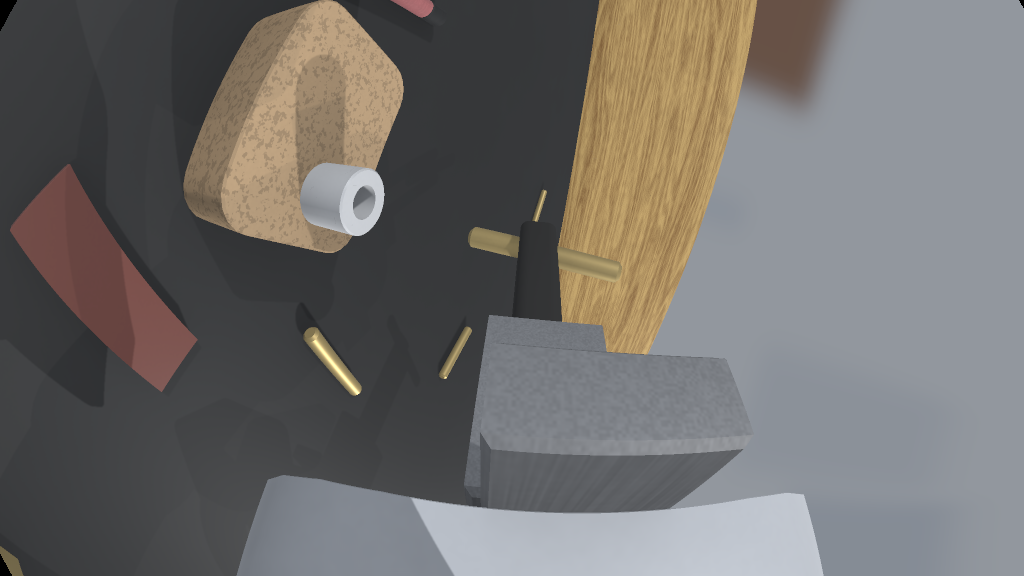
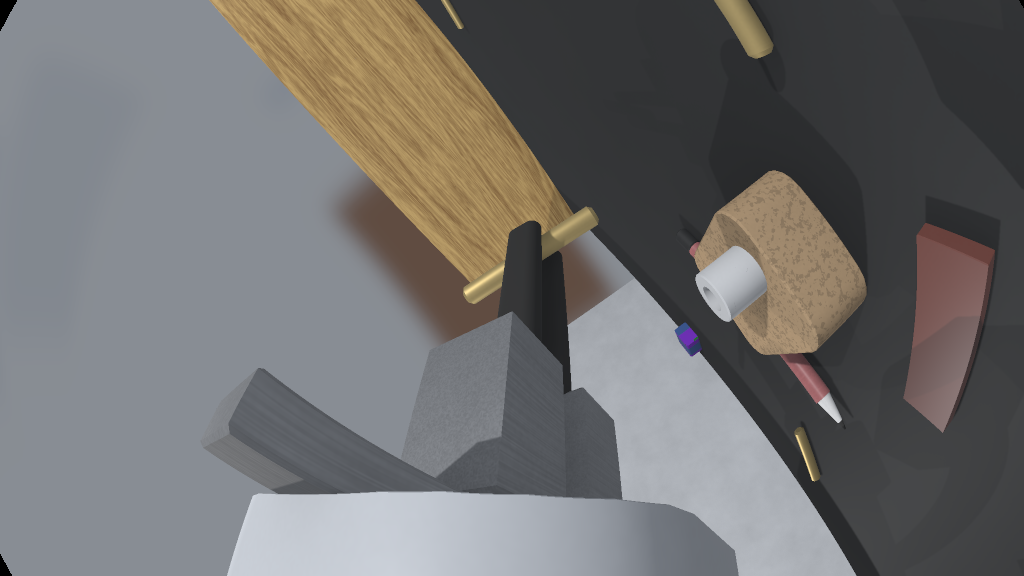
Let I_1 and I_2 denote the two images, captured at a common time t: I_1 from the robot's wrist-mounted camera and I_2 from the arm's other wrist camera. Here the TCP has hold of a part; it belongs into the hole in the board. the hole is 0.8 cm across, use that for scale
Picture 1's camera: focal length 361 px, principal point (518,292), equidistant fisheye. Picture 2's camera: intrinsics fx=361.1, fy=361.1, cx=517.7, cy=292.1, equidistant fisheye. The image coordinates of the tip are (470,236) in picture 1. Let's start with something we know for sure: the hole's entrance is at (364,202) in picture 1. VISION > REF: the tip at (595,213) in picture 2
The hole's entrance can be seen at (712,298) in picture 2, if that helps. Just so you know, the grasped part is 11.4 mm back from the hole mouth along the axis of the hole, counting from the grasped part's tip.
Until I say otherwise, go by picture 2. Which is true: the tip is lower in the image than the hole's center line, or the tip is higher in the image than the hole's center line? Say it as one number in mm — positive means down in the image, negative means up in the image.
-38.8

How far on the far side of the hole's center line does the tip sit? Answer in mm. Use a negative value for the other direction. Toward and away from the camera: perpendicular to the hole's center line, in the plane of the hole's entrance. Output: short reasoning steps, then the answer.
Picture 2: tip at (595,213), hole at (712,298)
Picture 1: tip at (470,236), hole at (364,202)
Let g be the gap along the axis, d the offset away from picture 2's camera, and s the offset downward in picture 2
s ≈ -38.8 mm
In picture 2 it looks 11.8 mm out along the axis: 0.96 g + 0.26 d + 0.05 s = 11.8
In picture 1 it looks 3.0 mm across the axis (down is positive): -0.94 d - 0.34 s = 3.0
Solving: g = 11.4 mm, d = 10.8 mm
Answer: 10.8

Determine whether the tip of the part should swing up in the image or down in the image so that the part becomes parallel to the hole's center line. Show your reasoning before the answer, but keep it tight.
Tip at (595,213)
30 mm back along its center line: (511,267)
If it were straight, that would be at (513,271)
The difference has a component of 5.4 px up in the image
At about 3.24 px/mm, that's 5.4 / 3.24 = 1.7 mm
Its back end leans asin(1.7 / 30) = 3° that way, so its tip points down in the image
Answer: Up

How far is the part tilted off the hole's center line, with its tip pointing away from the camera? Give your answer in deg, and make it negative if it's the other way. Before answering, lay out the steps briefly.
If it were straight, the part would be seen about 82° from end-on
It's seen about 85° from end-on
Its back end leans 85 - 82 = 3° farther from the camera, so its tip points closer to the camera
Answer: -3
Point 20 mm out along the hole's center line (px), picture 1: (440,219)
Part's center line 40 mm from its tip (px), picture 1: (596,267)
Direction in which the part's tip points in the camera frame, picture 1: [-0.96, -0.25, 0.14]
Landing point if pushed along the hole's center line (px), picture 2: (625,192)
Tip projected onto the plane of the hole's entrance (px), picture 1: (438,228)

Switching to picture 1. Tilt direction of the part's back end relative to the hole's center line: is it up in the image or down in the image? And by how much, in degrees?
Up, 1°
